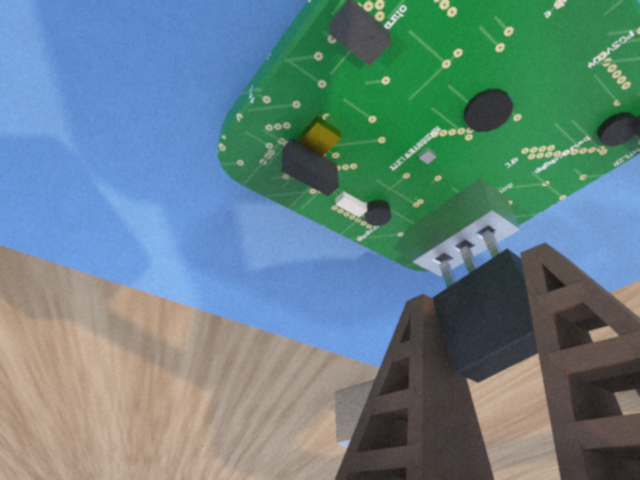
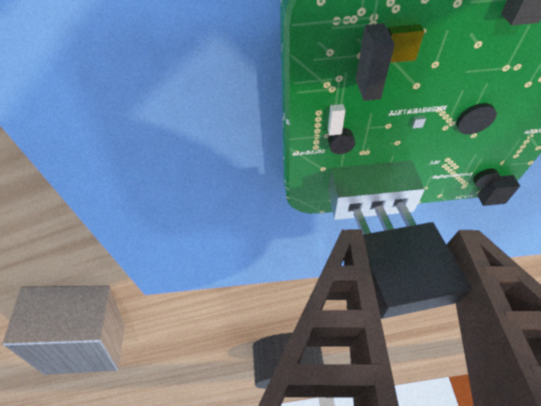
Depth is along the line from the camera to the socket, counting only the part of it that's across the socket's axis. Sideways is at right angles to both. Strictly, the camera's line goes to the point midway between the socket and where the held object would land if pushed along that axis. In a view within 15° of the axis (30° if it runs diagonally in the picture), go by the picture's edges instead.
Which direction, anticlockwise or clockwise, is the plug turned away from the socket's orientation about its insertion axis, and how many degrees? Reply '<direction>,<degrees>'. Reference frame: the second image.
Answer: clockwise,2
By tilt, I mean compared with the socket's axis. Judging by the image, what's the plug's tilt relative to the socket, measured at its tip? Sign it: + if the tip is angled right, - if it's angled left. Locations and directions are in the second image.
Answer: -7°
